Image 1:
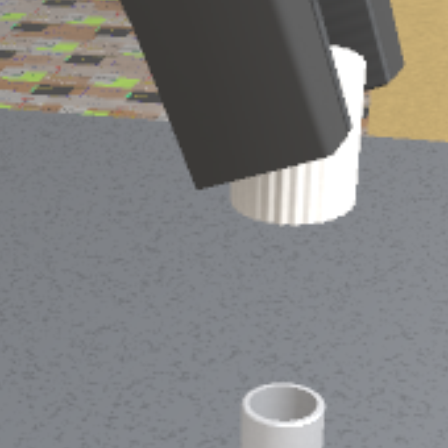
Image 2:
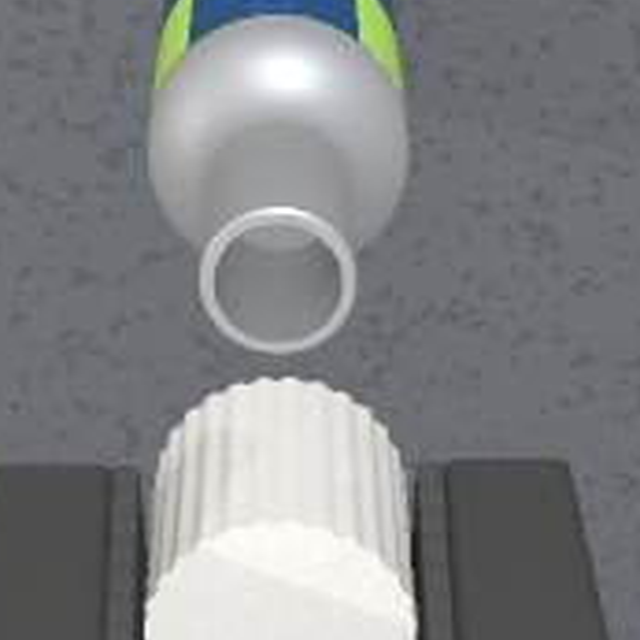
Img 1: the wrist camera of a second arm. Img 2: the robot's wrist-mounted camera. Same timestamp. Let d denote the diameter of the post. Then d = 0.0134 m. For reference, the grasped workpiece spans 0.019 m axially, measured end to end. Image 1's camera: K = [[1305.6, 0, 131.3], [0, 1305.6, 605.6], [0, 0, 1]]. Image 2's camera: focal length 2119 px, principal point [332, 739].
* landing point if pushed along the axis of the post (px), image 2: [280, 284]

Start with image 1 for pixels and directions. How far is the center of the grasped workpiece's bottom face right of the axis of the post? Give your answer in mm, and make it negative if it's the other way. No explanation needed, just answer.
0
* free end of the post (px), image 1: [283, 403]
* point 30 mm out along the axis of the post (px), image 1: [291, 225]
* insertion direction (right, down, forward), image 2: [-0.02, -0.61, 0.80]

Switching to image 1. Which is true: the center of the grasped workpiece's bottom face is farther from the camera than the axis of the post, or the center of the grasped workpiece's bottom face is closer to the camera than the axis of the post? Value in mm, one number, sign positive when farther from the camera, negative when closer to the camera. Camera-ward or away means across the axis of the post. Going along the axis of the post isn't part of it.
0
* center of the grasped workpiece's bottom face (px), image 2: [280, 489]
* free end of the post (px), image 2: [278, 284]
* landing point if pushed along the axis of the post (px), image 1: [282, 403]
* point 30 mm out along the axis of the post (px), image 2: [277, 462]
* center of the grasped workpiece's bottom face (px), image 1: [292, 199]
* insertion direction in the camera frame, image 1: [0.03, 0.77, 0.64]
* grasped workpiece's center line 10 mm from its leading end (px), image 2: [280, 564]
